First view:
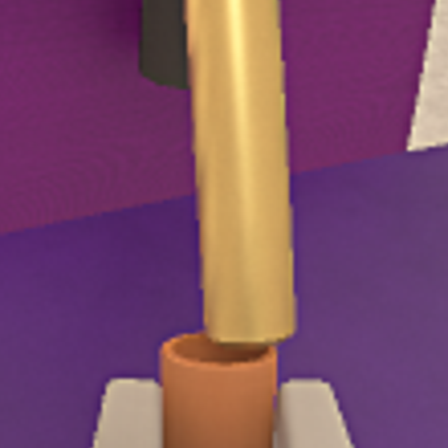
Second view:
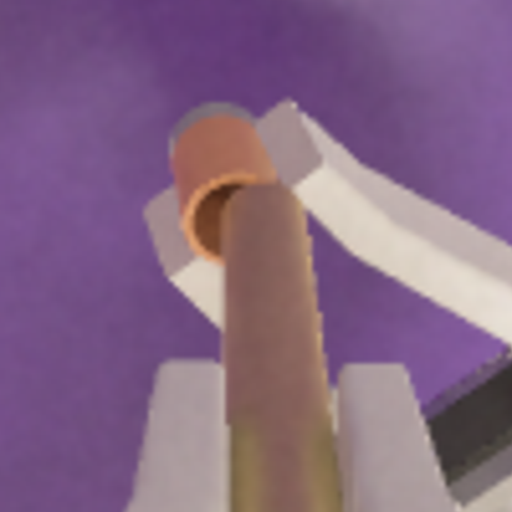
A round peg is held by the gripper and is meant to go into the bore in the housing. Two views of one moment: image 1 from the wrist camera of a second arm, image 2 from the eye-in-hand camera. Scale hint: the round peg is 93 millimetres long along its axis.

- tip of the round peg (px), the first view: (250,339)
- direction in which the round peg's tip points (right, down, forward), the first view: [0.06, 0.99, 0.13]
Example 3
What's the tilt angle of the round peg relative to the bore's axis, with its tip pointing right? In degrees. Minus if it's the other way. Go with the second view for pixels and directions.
5.9
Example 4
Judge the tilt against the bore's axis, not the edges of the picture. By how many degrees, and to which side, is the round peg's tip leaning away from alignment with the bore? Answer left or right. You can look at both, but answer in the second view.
5.9 degrees, right
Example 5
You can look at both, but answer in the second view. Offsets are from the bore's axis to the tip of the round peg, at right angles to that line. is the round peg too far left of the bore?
no
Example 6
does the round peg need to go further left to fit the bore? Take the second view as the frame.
yes
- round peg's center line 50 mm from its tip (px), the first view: (233,32)
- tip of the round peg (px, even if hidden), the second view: (263,215)
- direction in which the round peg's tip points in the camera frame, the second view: [0.01, -0.46, 0.89]
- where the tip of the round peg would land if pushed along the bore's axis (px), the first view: (250,350)
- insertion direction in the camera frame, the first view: [-0.02, 0.98, 0.20]
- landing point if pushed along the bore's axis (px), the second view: (262,209)
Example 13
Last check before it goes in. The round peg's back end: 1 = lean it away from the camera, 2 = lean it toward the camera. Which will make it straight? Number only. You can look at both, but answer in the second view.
1
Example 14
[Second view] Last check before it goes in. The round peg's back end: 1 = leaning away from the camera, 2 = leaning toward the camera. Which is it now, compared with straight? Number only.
2
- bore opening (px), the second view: (236,221)
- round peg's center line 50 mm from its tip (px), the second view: (275,377)
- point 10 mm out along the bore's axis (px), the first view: (221,289)
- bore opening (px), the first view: (219,348)
